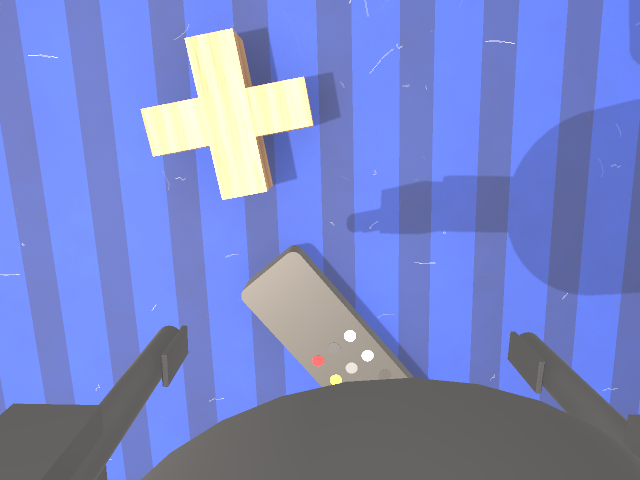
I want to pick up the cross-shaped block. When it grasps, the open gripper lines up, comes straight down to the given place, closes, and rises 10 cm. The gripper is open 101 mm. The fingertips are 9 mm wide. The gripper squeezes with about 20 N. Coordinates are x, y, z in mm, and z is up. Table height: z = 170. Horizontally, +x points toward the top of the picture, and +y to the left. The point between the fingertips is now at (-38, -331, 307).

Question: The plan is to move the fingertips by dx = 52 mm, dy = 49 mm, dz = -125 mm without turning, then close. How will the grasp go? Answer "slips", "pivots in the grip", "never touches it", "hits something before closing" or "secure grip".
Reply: secure grip

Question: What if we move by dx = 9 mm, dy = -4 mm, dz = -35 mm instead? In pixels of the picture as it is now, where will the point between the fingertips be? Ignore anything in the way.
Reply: (353, 281)

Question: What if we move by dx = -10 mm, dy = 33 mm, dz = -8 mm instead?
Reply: (249, 359)

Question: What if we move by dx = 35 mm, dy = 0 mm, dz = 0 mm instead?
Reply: (349, 234)

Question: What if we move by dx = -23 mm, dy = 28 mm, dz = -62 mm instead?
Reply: (277, 331)

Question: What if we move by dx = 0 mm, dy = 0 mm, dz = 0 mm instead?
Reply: (348, 343)

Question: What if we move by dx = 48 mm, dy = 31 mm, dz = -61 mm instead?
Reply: (266, 173)

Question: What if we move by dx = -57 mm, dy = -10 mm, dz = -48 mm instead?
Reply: (363, 417)

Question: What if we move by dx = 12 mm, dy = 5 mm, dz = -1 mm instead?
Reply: (332, 306)
